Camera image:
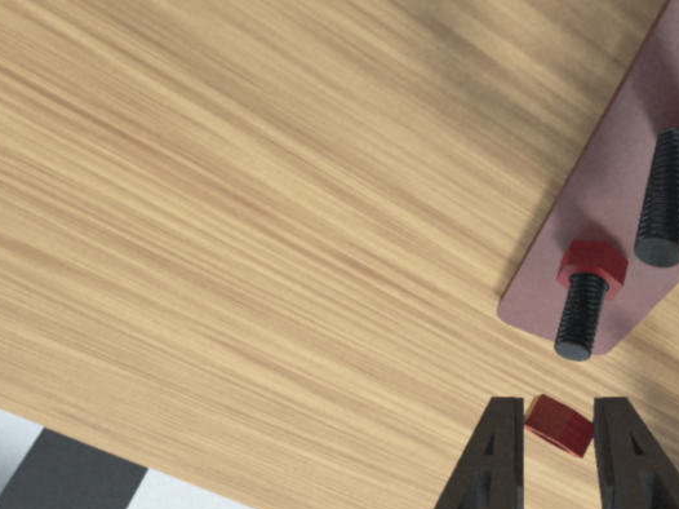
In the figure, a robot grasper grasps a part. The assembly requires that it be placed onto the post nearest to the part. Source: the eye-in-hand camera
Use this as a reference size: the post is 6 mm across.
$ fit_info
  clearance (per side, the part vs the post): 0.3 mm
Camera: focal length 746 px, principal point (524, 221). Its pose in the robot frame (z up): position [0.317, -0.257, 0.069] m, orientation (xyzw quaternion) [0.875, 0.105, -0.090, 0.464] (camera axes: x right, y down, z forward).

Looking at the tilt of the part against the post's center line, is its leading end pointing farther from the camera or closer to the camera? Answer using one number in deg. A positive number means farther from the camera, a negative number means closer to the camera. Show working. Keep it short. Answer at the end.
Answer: If it were straight, the part would be seen about 69° from end-on
It's seen about 83° from end-on
Its tail end leans 83 - 69 = 14° farther from the camera, so its leading end points closer to the camera
Answer: -14
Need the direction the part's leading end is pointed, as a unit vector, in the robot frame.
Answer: [0.23, 0.24, -0.94]
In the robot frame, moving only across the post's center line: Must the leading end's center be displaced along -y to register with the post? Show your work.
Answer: Move right ≈ -1.2 mm, along [1.00, 0.06, 0.00]
Move farther from the camera ≈ -4.1 mm, along [0.06, -1.00, 0.00]
y: -1.2 × 0.06 + -4.1 × -1.0 = 4.0 mm
Answer: no
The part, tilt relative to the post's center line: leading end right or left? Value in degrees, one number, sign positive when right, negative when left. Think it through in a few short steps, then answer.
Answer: Leading end at (566, 410)
10 mm back along its center line: (533, 472)
If it were straight, that would be at (550, 476)
The difference has a component of 17.2 px left
At about 7.07 px/mm, that's 17.2 / 7.07 = 2.4 mm
Its tail end leans asin(2.4 / 10) = 14° that way, so its leading end points right
Answer: 14
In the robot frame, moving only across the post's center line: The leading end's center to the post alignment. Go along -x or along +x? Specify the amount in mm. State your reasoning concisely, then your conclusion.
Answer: Move right ≈ -1.2 mm, along [1.00, 0.06, 0.00]
Move farther from the camera ≈ -4.1 mm, along [0.06, -1.00, 0.00]
x: -1.2 × 1.0 + -4.1 × 0.06 = -1.4 mm
Answer: 1.4 mm -x
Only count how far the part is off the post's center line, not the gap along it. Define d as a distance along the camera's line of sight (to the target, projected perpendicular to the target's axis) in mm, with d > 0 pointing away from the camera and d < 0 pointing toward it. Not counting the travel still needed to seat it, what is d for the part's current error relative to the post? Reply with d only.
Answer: 4.1
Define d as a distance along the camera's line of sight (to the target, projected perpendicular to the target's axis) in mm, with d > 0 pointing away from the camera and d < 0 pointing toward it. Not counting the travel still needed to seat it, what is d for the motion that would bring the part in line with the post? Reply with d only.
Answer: -4.1
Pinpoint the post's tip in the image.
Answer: (571, 352)
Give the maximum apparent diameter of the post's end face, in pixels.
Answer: 39
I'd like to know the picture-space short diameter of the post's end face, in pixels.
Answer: 16
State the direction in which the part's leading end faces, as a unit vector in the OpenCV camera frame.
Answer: [0.49, -0.82, 0.30]
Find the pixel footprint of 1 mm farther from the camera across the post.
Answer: 2.9
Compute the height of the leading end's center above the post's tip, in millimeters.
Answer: 7.3
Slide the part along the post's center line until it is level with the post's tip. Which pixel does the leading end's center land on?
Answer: (576, 365)
